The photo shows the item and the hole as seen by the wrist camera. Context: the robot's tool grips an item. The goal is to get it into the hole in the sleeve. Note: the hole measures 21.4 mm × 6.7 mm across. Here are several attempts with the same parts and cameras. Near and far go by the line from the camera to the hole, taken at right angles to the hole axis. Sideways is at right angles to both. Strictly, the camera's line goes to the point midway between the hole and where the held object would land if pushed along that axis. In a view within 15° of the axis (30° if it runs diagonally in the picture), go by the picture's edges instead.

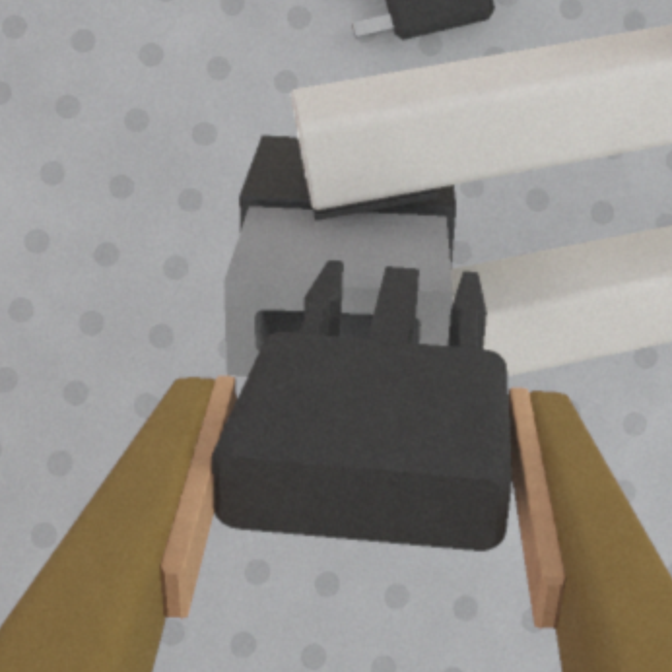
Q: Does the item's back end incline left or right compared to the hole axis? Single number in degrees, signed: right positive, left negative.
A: -5
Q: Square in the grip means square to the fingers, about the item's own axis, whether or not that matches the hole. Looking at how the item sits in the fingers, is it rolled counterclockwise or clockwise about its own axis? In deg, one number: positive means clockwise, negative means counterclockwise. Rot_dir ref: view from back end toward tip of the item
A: 0

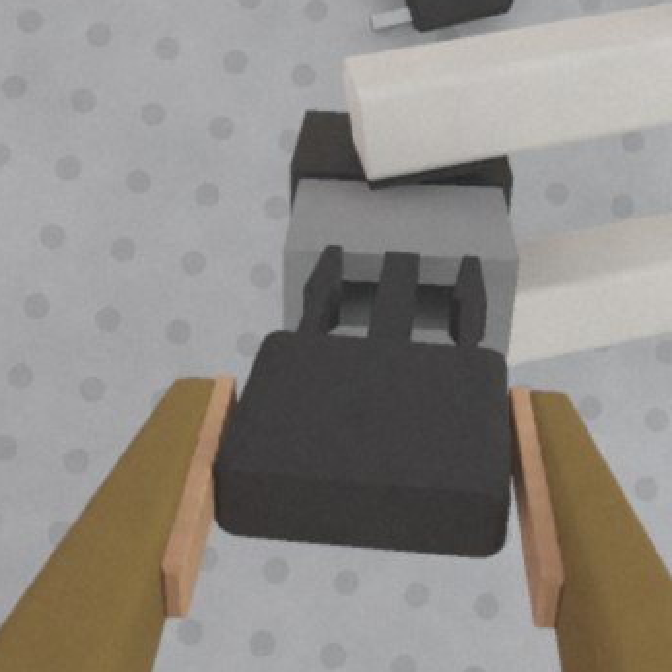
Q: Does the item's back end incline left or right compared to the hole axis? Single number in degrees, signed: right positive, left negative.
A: -5
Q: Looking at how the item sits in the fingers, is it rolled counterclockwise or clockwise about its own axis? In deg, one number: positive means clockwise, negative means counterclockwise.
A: 0

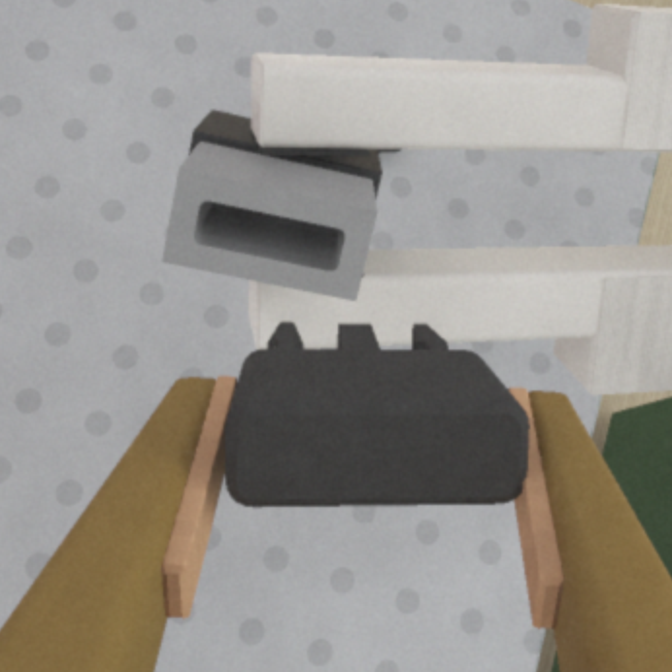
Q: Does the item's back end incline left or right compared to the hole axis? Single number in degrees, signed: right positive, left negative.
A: 1
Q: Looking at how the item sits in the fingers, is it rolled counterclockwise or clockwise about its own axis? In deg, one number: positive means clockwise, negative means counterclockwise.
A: -1

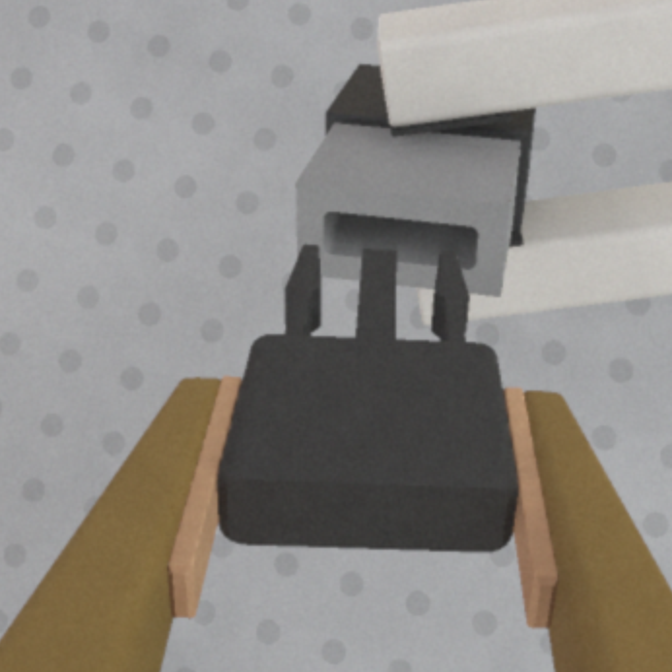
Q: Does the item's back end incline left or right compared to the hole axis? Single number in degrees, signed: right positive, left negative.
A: 9
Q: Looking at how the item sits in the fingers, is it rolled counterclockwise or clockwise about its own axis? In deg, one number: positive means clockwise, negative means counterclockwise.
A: 0

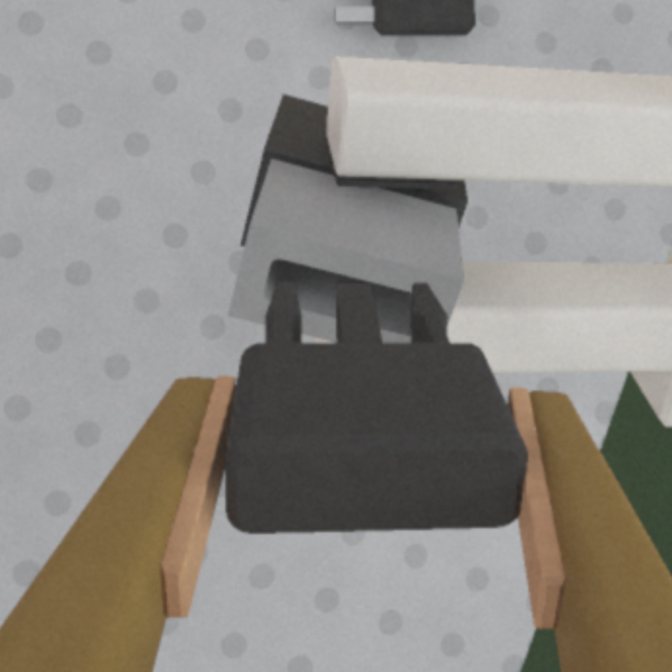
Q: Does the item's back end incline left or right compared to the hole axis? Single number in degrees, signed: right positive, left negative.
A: 5
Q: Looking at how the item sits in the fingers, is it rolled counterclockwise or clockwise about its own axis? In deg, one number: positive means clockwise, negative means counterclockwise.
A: 0

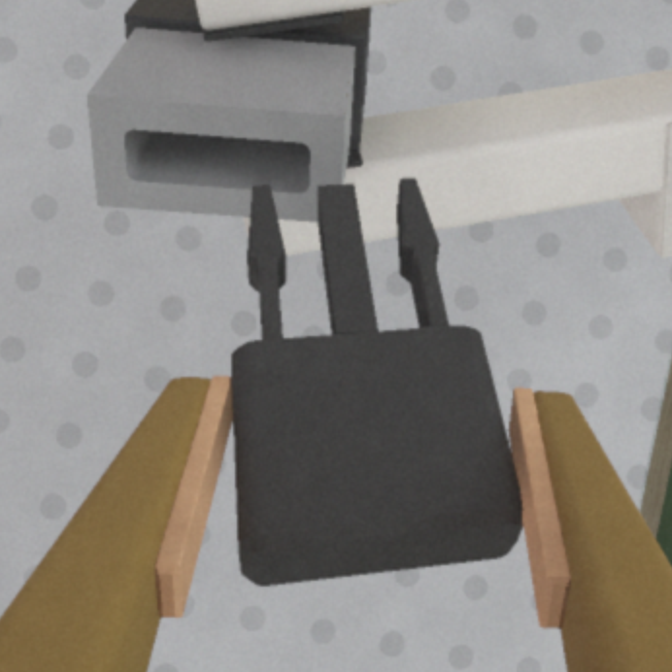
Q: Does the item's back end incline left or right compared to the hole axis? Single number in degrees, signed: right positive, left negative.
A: 13
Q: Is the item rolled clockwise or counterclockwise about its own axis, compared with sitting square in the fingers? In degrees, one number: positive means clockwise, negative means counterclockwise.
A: 1

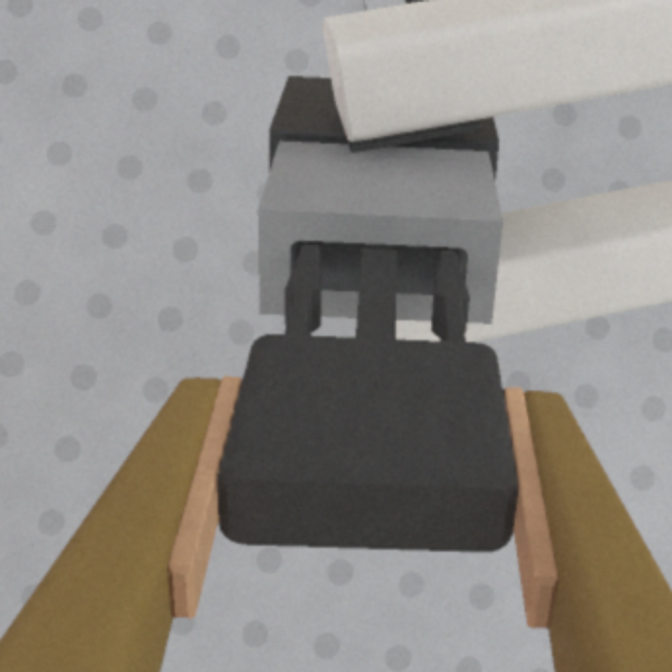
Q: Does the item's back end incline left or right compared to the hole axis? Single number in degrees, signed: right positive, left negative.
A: 0
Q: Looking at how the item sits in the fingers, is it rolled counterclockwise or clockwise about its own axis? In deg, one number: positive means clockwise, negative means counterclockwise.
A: 0

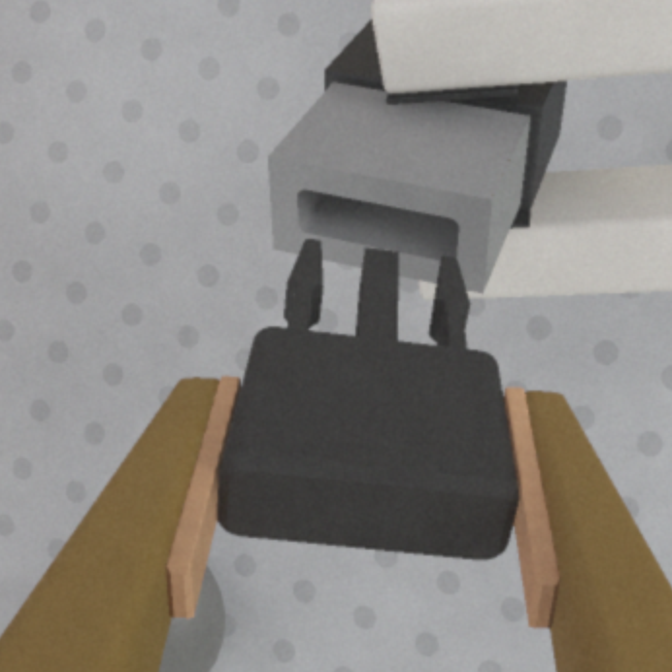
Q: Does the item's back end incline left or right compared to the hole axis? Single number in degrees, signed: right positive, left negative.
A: 12
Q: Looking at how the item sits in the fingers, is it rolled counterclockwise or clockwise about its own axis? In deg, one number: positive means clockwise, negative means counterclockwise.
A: 5
